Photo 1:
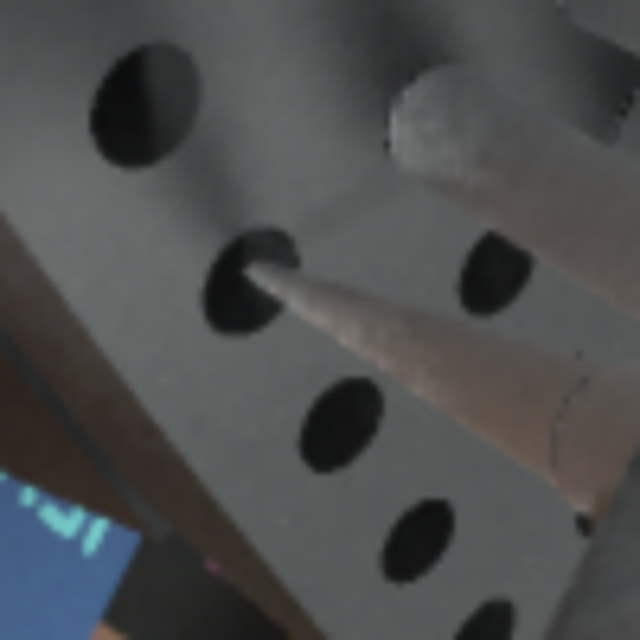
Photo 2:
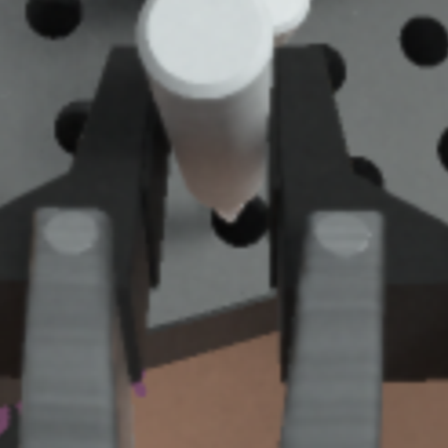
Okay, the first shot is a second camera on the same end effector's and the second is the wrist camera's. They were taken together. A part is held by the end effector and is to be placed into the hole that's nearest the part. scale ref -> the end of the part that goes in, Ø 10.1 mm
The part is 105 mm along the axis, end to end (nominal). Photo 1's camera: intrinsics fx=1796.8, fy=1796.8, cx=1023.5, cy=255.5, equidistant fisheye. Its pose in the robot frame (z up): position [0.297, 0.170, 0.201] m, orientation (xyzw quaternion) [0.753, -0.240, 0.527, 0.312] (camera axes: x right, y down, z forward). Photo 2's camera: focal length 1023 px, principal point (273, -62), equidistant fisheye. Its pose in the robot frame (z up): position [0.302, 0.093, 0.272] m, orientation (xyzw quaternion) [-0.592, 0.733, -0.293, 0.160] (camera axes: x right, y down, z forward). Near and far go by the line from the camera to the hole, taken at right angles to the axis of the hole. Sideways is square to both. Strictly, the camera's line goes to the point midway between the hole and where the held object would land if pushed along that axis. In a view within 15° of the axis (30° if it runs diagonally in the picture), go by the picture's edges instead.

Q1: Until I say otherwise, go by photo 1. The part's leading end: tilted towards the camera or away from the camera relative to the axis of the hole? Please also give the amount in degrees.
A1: 8° away

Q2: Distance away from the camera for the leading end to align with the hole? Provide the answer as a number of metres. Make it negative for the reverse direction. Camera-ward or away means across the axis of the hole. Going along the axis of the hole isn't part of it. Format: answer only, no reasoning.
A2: 0.0018

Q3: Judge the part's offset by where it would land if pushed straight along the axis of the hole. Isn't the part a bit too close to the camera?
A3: Yes

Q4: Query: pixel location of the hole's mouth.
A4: (251, 282)

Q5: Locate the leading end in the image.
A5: (257, 270)

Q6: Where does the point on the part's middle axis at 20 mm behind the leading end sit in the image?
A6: (392, 335)

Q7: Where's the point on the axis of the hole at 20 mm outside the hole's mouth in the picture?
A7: (389, 386)

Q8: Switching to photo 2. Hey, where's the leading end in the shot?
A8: (230, 216)

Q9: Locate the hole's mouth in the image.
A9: (240, 218)

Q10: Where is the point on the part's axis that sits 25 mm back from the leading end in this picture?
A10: (226, 193)

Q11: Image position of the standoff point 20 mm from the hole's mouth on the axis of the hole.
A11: (261, 203)

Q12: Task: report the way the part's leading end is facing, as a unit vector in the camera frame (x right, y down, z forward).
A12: [-0.02, 0.41, 0.91]

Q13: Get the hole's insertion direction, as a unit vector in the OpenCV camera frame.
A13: [-0.20, 0.38, 0.90]

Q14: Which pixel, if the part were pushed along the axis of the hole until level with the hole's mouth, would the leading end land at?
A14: (228, 217)

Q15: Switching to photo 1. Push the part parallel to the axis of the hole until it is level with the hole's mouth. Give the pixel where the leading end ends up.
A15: (248, 263)

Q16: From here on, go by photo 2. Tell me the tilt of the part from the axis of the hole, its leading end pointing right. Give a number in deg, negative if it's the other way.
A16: 11

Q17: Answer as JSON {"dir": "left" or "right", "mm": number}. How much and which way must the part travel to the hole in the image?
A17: {"dir": "right", "mm": 2.1}
